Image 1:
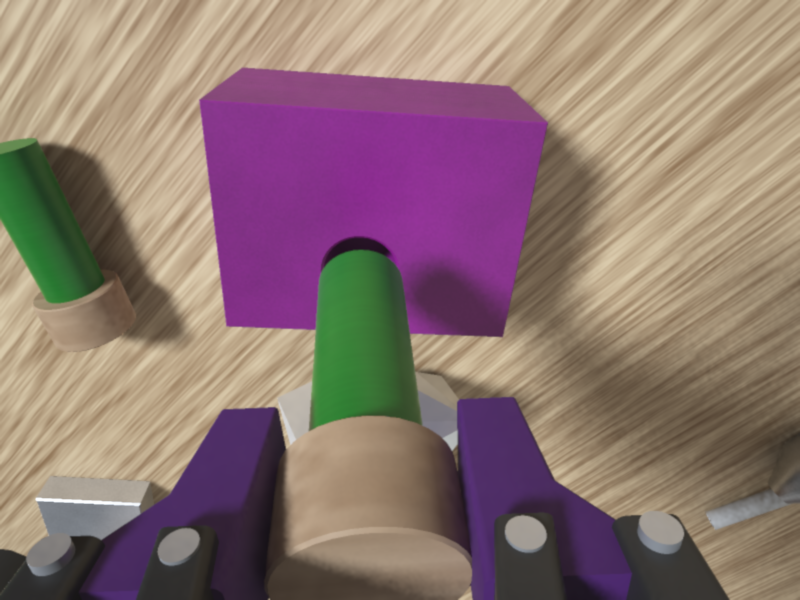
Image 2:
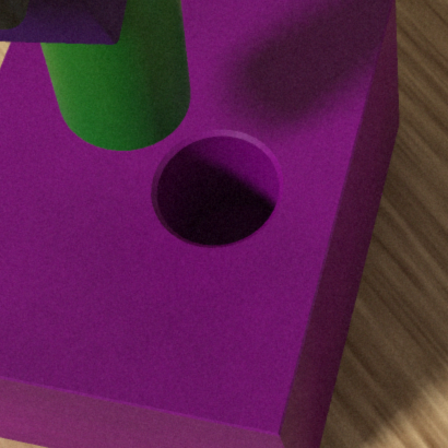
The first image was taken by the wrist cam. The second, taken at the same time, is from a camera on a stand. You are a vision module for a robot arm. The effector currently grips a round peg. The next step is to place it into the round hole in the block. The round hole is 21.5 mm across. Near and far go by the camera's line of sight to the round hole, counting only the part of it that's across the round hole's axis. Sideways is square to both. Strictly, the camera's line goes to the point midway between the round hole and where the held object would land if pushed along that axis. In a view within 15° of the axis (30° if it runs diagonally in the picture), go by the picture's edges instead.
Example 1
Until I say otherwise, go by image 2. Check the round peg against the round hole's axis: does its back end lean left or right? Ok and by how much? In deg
right, 6°
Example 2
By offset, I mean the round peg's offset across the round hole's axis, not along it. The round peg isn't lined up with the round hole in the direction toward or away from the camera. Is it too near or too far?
Too far
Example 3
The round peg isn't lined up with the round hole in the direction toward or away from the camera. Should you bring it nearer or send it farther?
Nearer
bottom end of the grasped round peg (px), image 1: (361, 285)
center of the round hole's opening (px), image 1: (360, 271)
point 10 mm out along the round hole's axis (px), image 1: (359, 289)
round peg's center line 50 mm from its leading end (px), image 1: (367, 460)
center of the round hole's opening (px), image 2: (217, 187)
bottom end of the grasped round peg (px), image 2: (125, 94)
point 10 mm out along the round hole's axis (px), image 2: (208, 160)
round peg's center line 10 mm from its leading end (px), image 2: (117, 58)
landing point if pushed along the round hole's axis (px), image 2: (158, 173)
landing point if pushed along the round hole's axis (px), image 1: (363, 238)
